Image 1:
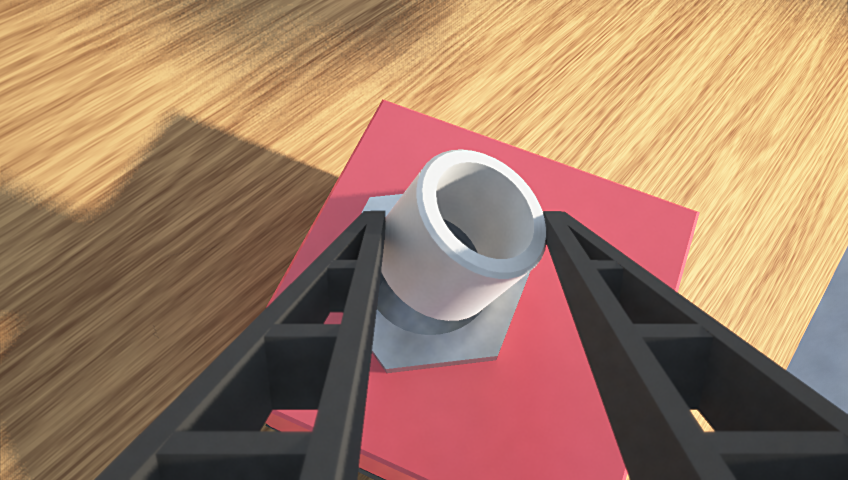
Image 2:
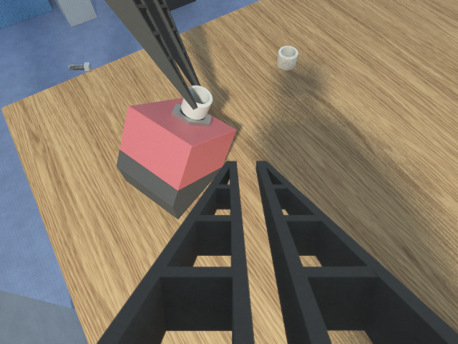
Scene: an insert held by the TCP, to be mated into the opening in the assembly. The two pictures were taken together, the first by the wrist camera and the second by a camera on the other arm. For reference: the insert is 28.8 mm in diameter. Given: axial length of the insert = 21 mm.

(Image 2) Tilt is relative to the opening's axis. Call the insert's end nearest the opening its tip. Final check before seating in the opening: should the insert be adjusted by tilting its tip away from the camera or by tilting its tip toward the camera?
It should be adjusted by tilting its tip 26° toward the camera.
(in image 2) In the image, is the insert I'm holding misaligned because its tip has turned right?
No
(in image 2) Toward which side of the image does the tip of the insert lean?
Left
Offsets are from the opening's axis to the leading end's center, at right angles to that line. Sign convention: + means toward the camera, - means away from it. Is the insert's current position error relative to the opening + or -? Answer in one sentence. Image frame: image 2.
The error is +.
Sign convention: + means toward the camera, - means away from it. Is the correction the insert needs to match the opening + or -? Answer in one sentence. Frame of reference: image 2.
The correction is -.
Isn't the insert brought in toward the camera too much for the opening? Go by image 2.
Yes
